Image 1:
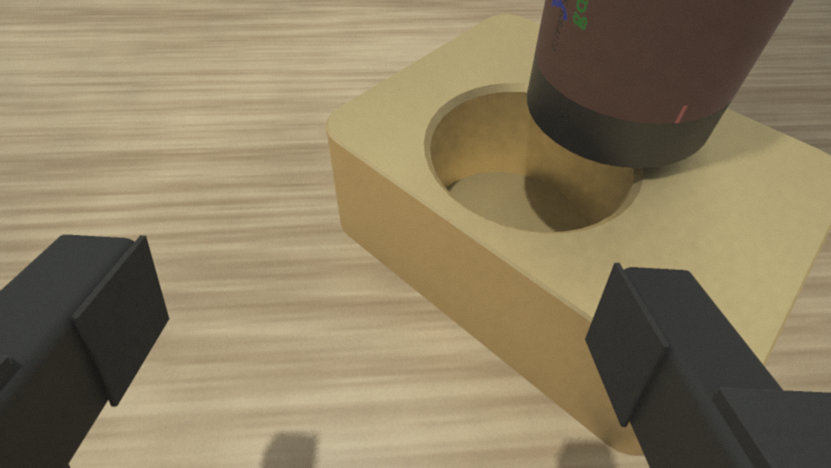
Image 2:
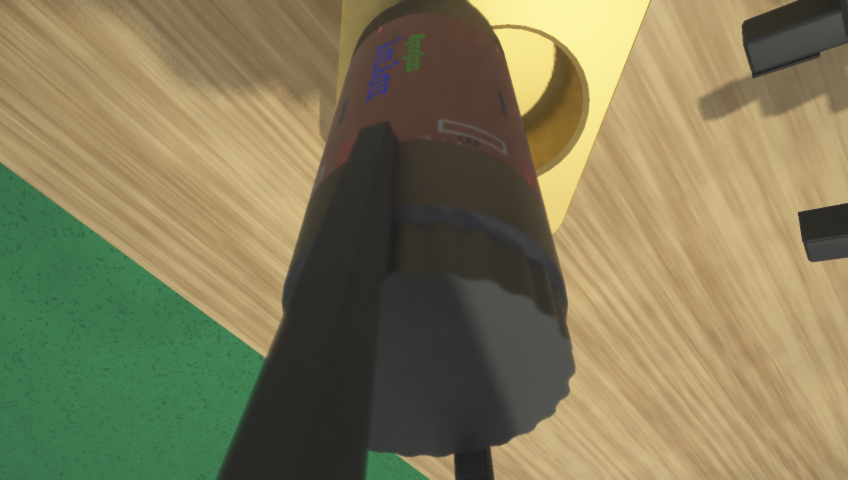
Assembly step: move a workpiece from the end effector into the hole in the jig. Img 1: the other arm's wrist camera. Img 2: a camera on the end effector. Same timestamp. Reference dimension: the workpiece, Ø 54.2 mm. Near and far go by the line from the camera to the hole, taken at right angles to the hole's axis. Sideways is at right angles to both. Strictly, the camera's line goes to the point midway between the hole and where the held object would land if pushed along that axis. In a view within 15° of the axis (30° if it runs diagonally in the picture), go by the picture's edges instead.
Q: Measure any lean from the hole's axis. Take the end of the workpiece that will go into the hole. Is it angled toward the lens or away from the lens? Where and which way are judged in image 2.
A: Toward the lens
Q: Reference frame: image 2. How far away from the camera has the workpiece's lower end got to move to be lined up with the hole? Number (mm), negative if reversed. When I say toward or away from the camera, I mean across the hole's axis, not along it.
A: +16.3
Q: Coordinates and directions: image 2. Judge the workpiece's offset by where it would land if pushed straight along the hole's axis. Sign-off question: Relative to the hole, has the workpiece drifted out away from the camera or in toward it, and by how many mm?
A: In toward the camera, 16.3 mm
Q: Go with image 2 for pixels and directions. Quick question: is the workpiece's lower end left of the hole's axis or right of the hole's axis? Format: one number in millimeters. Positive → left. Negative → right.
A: +25.8
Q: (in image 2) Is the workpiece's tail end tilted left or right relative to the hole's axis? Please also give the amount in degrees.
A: right, 2°
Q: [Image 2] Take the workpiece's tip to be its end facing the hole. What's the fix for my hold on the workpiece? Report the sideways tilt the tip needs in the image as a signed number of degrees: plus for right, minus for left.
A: 2°
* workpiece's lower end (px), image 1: (614, 109)
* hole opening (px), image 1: (532, 147)
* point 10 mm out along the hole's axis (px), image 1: (540, 120)
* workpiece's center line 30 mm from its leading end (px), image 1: (651, 15)
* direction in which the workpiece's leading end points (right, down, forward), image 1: [0.02, 0.60, 0.80]
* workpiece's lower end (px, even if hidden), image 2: (428, 76)
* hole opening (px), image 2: (501, 112)
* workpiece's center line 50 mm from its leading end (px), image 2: (427, 149)
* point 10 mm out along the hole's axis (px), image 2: (502, 125)
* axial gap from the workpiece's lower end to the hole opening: 3.4 mm
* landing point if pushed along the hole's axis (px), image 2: (429, 72)
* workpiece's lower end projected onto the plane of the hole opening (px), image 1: (610, 118)
